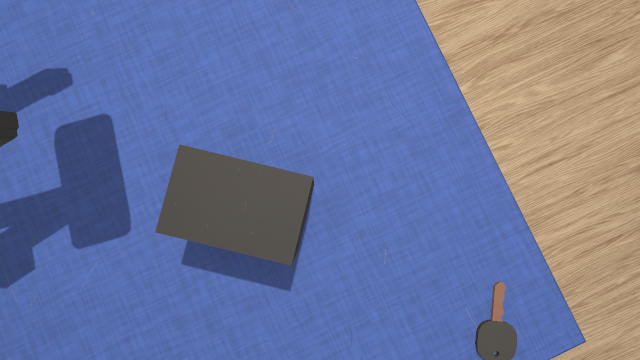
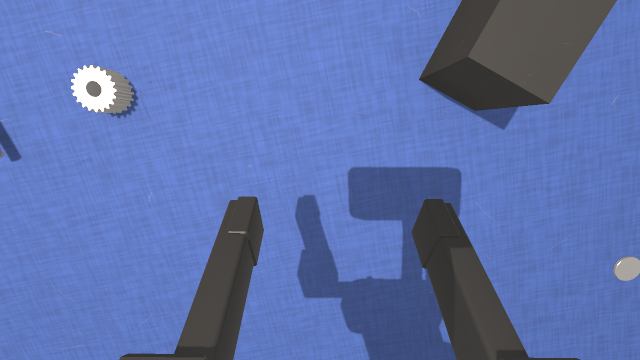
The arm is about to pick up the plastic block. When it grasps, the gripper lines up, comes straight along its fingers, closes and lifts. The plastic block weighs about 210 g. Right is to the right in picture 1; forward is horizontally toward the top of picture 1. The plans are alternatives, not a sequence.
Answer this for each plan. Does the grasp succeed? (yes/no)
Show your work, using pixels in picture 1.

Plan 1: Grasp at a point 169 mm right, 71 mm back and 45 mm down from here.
Open fingertips: (317, 137) and (342, 254)
Their height above the table: 39 mm
Way in: clear.
The fingers overlap it by 35 mm from their tips.
They meet a corner or a slope.
That's too steep for friction to hold.
Answer: no

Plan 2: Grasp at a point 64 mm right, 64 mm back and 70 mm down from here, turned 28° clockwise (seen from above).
Open fingertips: (155, 238) and (188, 133)
Their height above the table: 14 mm
Way in: clear.
Between the pads: nothing. They close 8 mm to the side of it.
Answer: no

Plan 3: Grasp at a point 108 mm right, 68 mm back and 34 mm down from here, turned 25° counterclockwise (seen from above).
Open fingertips: (188, 138) and (262, 239)
Their height above the table: 50 mm
Way in: a finger hits the plastic block at (244, 253).
Answer: no
